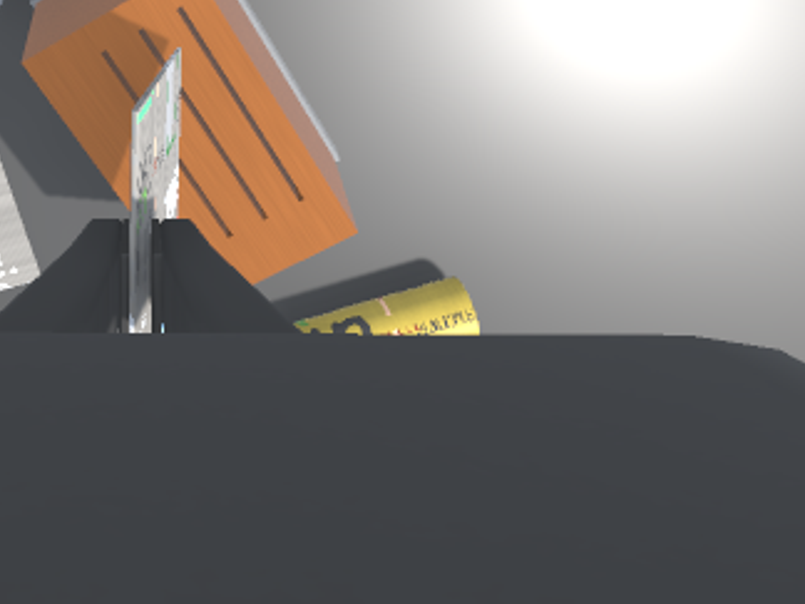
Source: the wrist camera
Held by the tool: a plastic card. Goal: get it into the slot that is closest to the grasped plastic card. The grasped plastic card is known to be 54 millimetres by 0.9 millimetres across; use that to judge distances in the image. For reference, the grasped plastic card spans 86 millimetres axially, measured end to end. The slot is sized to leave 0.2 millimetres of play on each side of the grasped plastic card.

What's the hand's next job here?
Tilt the plastic card's tail end 5° to the right and 18° away from the viewer, pivoting on its leading end. Turn it 32° anticlockwise, as seen from its tail end. Move the plastic card 1.2 mm to the left and 0.7 mm toward the viewer. Then push it straight in.
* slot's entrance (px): x=169, y=148
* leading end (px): x=176, y=174
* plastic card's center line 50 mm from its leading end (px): x=155, y=237
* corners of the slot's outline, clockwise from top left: x=102, y=56, x=108, y=53, x=231, y=232, x=225, y=235
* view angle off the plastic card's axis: 13°
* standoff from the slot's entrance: 10.4 mm
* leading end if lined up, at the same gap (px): x=170, y=171
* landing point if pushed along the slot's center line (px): x=175, y=150
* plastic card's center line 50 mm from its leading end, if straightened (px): x=184, y=318
